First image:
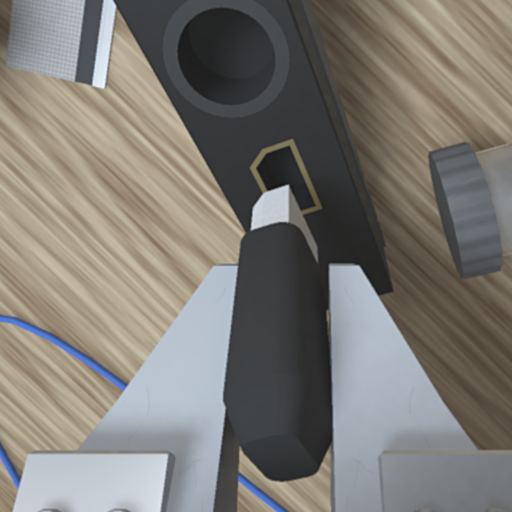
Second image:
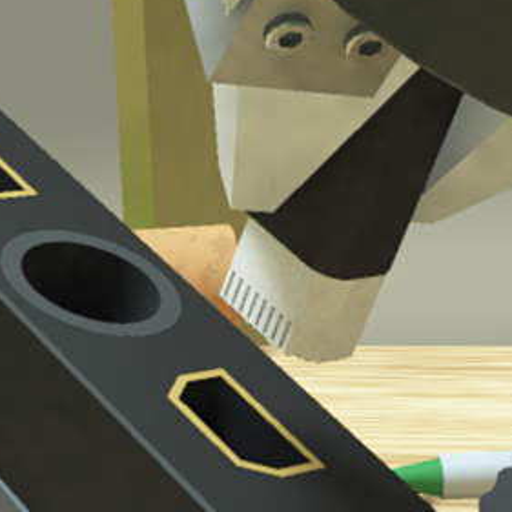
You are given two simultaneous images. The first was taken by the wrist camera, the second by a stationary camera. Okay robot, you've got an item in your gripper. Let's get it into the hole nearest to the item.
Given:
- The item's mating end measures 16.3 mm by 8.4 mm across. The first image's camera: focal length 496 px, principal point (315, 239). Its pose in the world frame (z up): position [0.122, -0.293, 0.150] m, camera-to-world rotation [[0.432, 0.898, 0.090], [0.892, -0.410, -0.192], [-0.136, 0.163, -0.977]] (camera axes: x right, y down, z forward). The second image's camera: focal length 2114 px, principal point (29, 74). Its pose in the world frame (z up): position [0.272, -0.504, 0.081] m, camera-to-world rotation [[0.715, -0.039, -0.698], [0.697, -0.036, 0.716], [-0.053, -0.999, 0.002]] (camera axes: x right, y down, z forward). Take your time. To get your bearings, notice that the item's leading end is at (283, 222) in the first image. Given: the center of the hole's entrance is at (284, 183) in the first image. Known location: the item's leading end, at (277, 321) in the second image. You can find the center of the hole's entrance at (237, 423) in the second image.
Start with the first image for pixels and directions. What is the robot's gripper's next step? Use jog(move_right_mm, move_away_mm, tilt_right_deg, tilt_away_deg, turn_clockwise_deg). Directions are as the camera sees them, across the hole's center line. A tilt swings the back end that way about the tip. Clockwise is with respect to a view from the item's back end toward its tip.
jog(0.1, -0.2, 0, 0, 0)
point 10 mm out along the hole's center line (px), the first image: (284, 209)
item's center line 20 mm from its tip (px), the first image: (283, 293)
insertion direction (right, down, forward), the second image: [-0.27, 0.87, 0.41]
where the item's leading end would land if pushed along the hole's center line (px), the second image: (237, 424)
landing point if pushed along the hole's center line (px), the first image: (284, 183)
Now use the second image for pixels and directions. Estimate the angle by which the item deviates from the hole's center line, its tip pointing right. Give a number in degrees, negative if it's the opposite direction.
0
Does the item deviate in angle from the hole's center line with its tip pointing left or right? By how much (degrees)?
0 degrees
